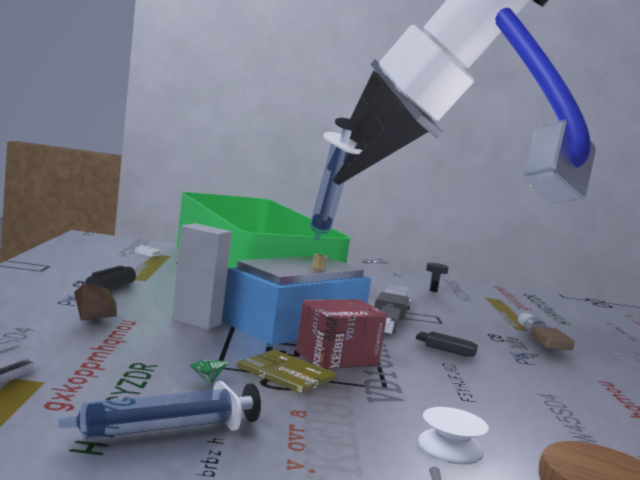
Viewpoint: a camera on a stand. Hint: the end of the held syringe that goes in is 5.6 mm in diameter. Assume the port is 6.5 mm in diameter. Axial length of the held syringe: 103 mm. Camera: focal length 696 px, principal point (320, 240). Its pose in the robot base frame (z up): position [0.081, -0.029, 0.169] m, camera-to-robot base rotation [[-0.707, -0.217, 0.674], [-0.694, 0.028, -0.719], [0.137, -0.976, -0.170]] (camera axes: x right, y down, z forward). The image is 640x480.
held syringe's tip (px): (317, 240)
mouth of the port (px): (320, 255)
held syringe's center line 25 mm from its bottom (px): (324, 213)
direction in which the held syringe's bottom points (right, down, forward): [-0.23, 0.84, 0.49]
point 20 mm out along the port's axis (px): (323, 231)
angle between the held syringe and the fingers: 27°
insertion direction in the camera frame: [-0.14, 0.98, 0.17]
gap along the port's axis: 12.1 mm
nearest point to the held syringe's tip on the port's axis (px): (322, 241)

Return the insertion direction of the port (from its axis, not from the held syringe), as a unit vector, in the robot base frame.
[0.00, 0.00, -1.00]

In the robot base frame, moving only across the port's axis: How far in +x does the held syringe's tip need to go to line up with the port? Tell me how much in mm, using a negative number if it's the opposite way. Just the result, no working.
-4.7

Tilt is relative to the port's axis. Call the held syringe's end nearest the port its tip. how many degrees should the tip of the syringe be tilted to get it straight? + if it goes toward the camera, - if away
+20°

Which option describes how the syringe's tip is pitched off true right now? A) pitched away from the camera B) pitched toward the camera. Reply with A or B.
A

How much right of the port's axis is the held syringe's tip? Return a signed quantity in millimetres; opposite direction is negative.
-4.5

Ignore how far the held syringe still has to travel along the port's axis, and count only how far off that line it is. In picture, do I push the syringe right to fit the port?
Yes

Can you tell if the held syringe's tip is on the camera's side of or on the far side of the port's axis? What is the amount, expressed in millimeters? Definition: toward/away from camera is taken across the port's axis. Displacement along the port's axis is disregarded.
Hard to tell from this view: probably between 6.0 mm to the camera's side and 12.0 mm to the far side. I'd look again from closer, or from another side.

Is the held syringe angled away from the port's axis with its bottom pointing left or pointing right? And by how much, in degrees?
6° left
